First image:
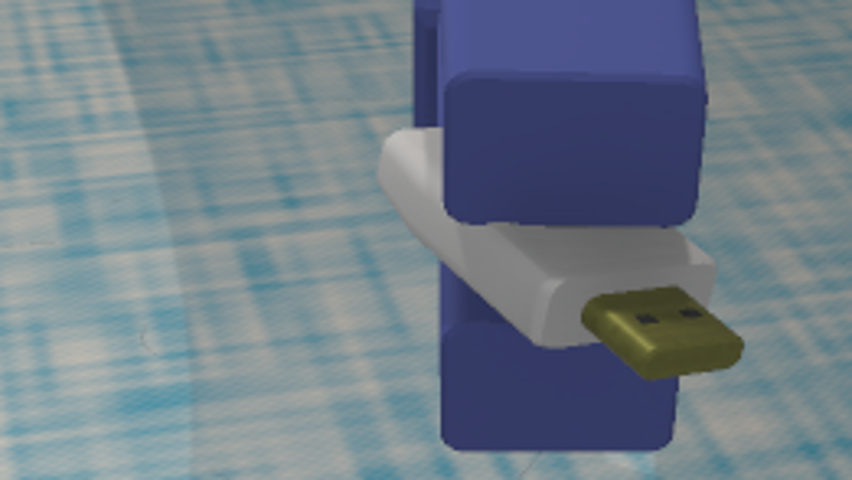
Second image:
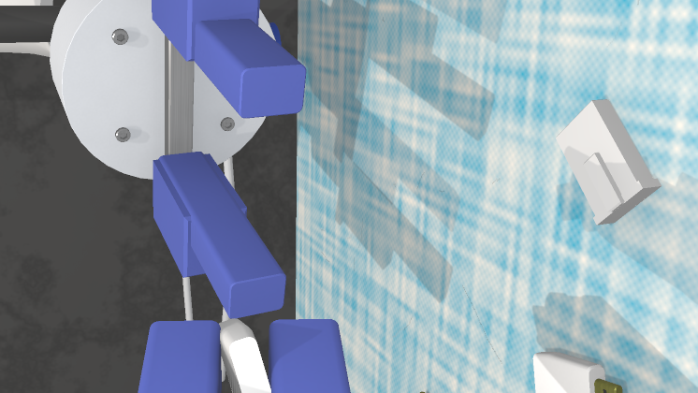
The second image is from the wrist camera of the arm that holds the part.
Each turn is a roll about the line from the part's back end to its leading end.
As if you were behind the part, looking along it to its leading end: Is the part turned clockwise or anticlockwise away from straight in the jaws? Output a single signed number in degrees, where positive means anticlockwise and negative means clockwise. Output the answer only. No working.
17
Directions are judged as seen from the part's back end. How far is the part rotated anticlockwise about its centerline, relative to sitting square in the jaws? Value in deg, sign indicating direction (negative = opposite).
17
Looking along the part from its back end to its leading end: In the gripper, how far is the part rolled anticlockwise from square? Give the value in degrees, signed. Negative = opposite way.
17
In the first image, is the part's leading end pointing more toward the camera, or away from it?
Toward
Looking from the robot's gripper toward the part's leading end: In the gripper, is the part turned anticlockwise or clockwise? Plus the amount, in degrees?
17° anticlockwise
